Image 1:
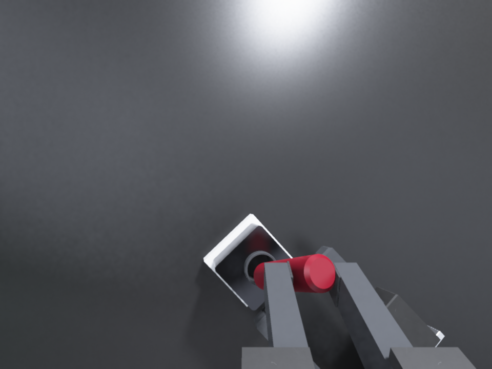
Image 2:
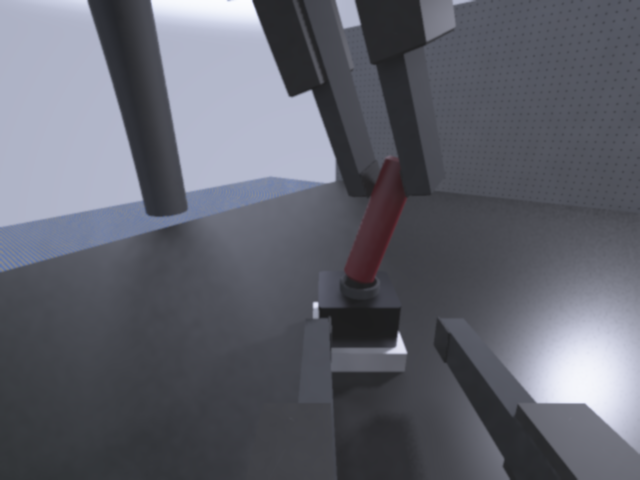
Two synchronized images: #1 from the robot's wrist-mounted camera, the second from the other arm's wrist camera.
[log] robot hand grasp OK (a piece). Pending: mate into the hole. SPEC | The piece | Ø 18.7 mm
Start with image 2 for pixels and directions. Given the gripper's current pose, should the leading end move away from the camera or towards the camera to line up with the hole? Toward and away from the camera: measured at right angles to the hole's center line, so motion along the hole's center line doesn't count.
away
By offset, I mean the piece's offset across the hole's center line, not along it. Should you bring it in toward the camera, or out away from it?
Out away from it
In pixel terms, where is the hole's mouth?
[359, 280]
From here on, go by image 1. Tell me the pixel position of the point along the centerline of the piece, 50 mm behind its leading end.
[300, 274]
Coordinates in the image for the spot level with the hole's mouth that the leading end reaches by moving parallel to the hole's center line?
[263, 274]
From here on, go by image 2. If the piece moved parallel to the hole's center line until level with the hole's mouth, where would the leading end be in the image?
[357, 283]
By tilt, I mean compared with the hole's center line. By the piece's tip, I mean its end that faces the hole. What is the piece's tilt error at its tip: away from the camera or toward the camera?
The tip is off by 5.9° toward the camera.
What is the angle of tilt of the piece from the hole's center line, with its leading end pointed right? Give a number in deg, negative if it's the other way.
-17.1
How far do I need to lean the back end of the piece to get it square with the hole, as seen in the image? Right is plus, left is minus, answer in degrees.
-17.1°
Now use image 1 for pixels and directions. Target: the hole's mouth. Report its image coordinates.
[261, 269]
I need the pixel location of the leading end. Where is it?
[264, 276]
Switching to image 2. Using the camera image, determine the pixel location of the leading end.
[357, 277]
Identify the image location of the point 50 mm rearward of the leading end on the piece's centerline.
[388, 198]
